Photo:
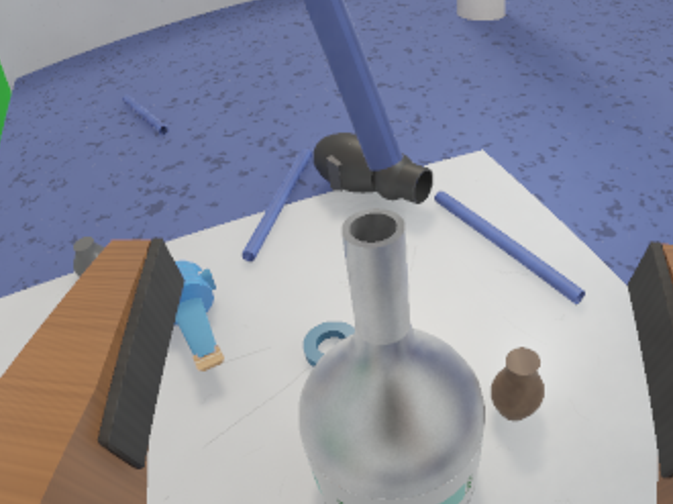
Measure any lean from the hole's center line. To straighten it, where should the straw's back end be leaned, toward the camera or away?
It should be leaned toward the camera.
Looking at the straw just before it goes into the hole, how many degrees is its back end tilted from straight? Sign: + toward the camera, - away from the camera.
-12°
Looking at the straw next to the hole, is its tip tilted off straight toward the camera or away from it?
Its tip is tilted off toward the camera.
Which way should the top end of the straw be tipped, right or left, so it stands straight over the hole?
It should be tipped right.
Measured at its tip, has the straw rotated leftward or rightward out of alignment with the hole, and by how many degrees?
Rightward, 15°
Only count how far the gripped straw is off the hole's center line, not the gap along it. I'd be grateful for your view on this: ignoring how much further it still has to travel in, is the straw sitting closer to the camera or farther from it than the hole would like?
farther
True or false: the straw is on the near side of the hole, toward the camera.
False
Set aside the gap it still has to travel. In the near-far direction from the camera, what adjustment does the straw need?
Move it nearer the camera.
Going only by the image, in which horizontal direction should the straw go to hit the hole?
Leftward
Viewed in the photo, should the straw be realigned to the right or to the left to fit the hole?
Left
